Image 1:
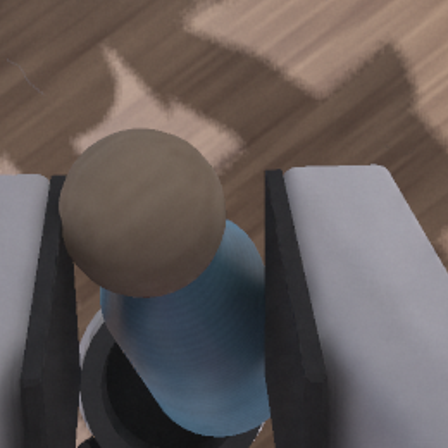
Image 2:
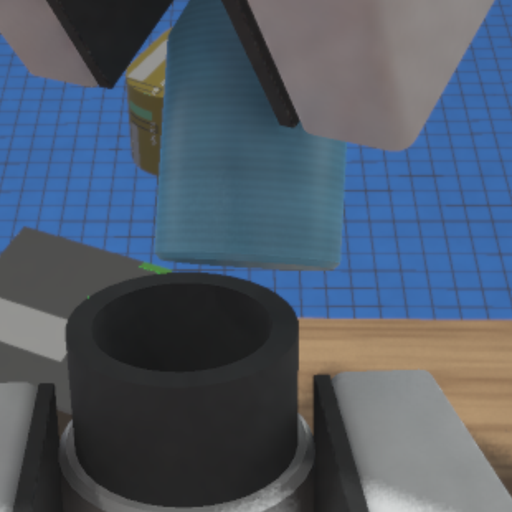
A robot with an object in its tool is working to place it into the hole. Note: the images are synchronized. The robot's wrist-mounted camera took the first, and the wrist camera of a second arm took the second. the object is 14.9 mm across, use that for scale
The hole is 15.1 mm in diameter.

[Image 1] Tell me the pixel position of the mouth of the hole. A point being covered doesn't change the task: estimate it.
[173, 386]
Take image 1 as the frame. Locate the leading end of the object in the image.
[222, 364]
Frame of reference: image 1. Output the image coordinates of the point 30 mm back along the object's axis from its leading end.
[147, 221]
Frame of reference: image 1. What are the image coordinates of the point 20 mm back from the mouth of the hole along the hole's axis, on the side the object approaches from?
[174, 405]
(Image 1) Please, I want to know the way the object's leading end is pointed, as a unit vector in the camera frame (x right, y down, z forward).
[0.28, 0.58, 0.76]
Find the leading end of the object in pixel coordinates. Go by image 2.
[246, 264]
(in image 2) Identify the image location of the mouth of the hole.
[181, 324]
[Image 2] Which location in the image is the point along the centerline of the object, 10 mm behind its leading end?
[253, 141]
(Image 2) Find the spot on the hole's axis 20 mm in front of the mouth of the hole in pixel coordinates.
[172, 95]
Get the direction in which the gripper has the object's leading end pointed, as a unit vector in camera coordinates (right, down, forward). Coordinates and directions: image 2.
[-0.06, 1.00, -0.05]
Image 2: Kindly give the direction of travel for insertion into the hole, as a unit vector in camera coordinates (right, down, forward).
[0.06, 0.90, 0.43]
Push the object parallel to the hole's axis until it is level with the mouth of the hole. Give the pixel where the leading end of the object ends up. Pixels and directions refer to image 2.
[246, 328]
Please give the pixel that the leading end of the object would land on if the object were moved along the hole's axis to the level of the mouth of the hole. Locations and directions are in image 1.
[220, 360]
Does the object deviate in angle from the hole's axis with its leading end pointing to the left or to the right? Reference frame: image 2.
Left
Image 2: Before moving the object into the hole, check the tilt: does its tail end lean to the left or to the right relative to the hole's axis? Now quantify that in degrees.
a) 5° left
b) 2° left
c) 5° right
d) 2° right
c
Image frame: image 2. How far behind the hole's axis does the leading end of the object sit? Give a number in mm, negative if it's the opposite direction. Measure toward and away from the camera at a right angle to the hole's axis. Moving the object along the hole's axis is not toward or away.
-0.9
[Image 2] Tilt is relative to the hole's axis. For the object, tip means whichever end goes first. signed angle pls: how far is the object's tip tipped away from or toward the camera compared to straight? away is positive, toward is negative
-29°
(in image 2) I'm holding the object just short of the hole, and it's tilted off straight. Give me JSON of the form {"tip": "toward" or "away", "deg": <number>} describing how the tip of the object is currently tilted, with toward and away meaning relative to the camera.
{"tip": "toward", "deg": 29}
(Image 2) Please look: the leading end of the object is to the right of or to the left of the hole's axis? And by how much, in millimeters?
Right, 5.4 mm
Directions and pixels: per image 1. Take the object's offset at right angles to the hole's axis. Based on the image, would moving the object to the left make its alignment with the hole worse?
No
